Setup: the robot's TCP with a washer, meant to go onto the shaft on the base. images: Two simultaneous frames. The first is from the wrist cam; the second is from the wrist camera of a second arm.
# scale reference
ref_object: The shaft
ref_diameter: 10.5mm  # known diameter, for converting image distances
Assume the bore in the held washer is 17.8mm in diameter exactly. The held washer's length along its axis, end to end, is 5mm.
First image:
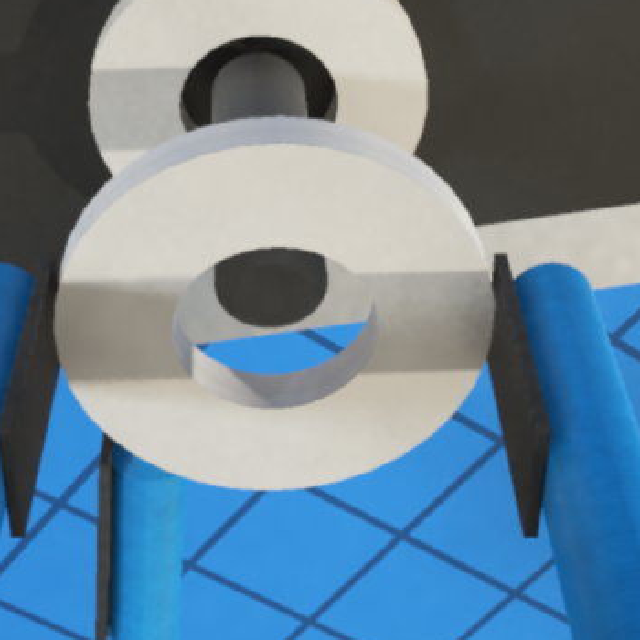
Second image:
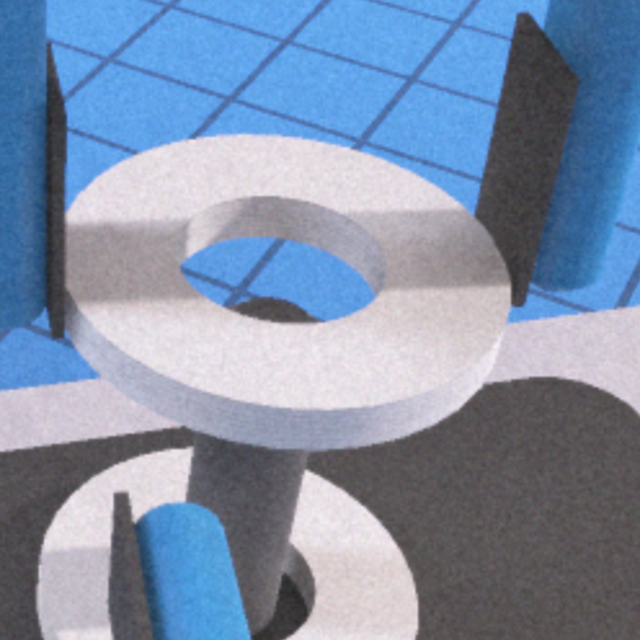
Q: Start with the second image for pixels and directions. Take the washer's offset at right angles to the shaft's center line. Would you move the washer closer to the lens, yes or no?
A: Yes
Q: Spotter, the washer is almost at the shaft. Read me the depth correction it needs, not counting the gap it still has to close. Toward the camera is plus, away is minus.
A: +1.1 mm
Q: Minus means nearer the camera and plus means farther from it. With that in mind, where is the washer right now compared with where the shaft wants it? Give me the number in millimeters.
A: +1.1 mm
